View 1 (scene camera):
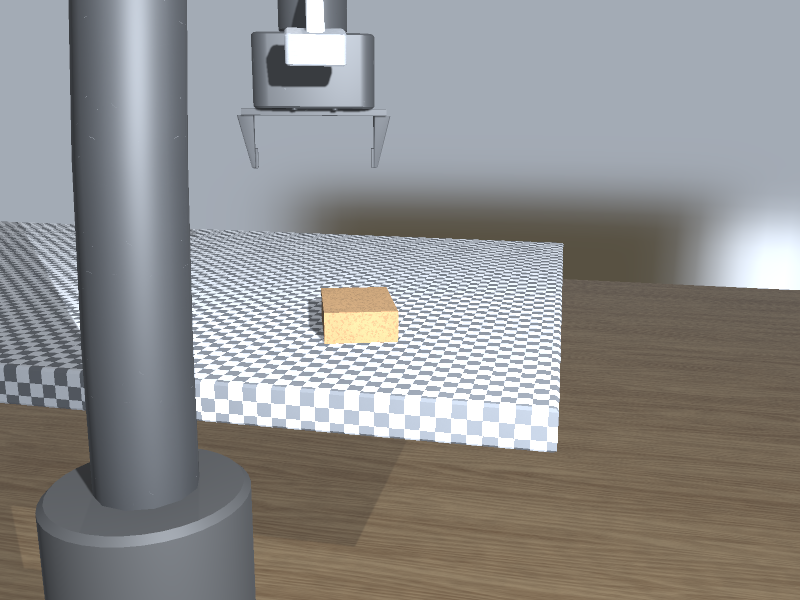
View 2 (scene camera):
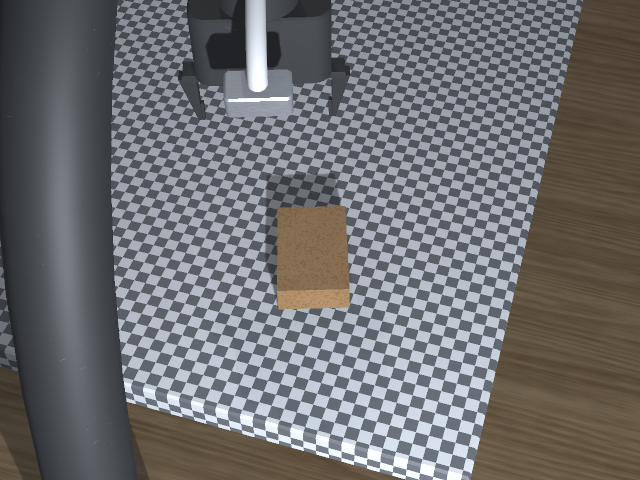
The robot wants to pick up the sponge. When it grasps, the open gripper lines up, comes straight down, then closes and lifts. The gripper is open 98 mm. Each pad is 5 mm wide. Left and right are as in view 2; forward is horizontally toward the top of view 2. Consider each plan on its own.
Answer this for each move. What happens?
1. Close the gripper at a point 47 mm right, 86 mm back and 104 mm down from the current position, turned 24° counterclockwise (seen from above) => The fingers miss it, and close on air.
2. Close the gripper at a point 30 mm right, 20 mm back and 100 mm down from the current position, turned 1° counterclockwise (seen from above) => The fingers miss it, and close on air.
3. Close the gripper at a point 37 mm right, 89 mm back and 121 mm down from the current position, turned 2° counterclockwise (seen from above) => It's held firmly, and lifts cleanly.
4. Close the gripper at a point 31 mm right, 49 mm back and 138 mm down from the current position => A finger hits the table on the way in.
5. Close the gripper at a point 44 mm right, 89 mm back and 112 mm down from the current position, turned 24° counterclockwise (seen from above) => It slips out as the fingers close.
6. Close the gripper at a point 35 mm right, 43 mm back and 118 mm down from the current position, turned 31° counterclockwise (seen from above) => It's held firmly, and lifts cleanly.
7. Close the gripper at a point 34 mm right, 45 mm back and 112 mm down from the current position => It's held firmly, and lifts cleanly.
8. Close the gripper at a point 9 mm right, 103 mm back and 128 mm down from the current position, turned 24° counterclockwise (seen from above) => A finger hits the sponge on the way in.
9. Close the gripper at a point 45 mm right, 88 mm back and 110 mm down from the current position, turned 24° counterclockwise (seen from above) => It slips out as the fingers close.
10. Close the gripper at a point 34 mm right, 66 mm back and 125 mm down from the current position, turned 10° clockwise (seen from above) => It's held firmly, and lifts cleanly.
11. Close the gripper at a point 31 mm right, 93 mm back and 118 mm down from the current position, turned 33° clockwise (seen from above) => It slips out as the fingers close.
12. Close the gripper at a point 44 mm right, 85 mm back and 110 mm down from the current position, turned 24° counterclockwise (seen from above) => It slips out as the fingers close.
